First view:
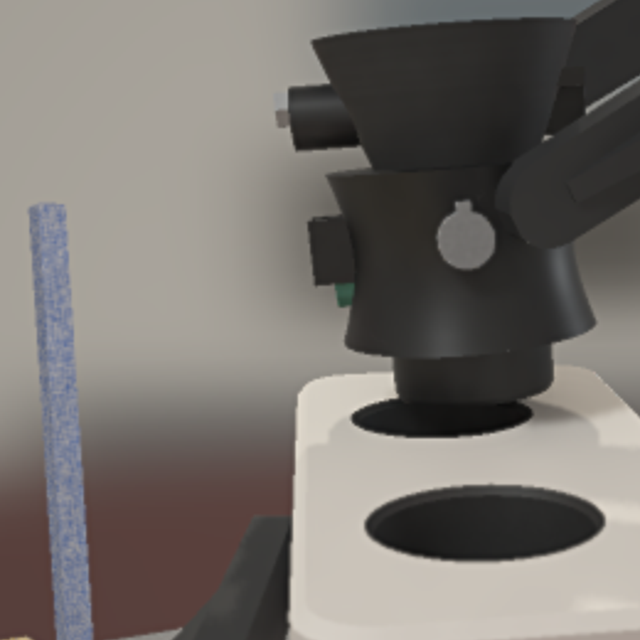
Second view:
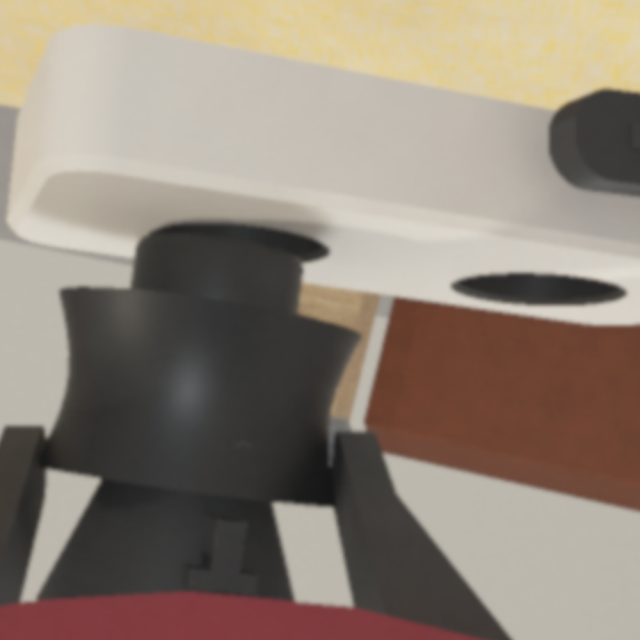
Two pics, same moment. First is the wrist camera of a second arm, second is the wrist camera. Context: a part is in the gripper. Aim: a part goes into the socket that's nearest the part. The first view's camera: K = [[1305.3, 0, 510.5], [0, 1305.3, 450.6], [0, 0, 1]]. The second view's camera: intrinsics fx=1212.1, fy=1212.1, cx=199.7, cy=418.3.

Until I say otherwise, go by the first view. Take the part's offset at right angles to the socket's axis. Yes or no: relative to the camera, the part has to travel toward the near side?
Yes

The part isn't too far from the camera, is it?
Yes, it is.

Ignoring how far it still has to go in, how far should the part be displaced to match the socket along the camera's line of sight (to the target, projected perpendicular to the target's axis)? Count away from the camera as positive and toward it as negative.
-4 mm

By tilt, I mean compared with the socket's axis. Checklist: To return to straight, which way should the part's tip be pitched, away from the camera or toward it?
The tip should be pitched 2° away from the camera.

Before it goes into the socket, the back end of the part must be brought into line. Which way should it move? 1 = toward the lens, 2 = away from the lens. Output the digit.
1

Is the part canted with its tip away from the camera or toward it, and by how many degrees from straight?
Tip toward the camera, 2°

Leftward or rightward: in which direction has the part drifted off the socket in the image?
Rightward

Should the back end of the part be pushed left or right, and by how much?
Right, 4°

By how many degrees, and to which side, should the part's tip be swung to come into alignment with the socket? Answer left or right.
4 degrees, left

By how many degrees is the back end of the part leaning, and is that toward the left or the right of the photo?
4°, toward the left.
